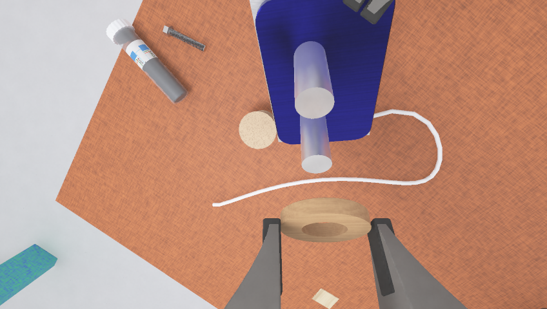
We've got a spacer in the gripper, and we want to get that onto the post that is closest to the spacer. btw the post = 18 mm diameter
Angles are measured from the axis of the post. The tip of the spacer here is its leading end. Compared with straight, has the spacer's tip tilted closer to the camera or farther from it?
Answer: Closer to the camera.

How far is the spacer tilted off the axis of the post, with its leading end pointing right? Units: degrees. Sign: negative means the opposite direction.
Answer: 1

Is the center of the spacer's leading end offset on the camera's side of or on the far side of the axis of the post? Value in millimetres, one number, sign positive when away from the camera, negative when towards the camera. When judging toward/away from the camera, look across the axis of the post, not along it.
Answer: -5

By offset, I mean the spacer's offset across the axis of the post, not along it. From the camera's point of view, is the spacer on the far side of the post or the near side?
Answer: The near side

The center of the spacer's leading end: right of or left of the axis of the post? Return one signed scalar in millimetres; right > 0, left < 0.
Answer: 1
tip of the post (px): (316, 164)
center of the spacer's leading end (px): (323, 215)
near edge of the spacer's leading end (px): (321, 197)
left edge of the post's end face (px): (301, 165)
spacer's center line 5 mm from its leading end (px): (323, 225)
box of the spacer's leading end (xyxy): [280, 197, 368, 229]
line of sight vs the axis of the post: 52 deg
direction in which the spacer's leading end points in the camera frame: [0.05, -0.82, 0.57]
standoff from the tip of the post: 36 mm
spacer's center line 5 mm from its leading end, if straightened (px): (324, 225)
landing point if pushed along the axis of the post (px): (317, 158)
